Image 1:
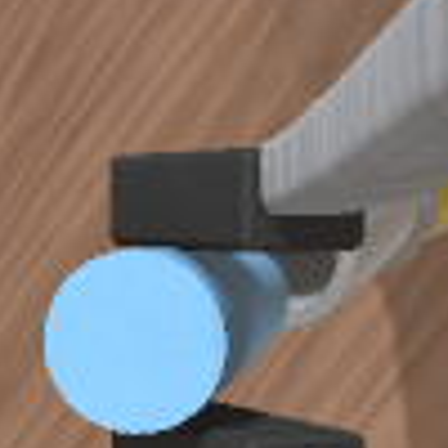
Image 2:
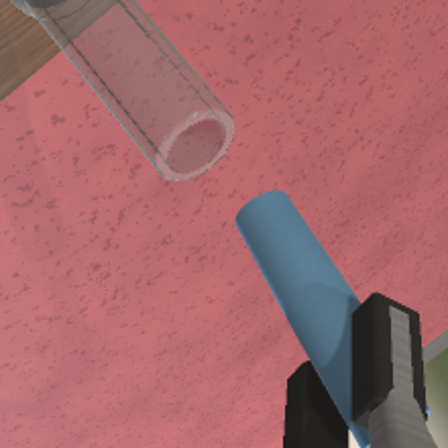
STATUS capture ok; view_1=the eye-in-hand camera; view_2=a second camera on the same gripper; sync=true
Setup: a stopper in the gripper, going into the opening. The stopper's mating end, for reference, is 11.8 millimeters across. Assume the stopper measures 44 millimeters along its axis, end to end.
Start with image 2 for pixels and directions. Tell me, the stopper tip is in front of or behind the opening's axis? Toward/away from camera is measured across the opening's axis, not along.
In front
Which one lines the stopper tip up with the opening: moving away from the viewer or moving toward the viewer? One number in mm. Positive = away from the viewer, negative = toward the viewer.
0.8
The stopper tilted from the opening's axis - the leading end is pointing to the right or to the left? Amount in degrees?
Right, 7°
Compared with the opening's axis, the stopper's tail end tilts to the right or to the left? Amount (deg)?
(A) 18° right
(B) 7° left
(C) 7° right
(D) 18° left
B
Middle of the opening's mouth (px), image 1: [275, 252]
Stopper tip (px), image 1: [233, 299]
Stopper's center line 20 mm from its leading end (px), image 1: [195, 315]
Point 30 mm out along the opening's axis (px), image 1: [204, 302]
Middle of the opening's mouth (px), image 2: [197, 146]
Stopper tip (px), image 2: [261, 210]
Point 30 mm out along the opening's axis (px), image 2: [298, 270]
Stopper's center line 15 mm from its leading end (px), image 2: [304, 281]
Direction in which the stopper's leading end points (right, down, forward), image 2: [-0.50, -0.83, 0.23]
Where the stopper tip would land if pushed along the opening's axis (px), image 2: [202, 139]
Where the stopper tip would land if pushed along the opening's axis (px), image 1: [272, 270]
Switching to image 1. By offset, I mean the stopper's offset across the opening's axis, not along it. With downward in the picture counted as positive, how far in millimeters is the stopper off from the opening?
+1.8 mm
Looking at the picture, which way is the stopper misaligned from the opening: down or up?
Down
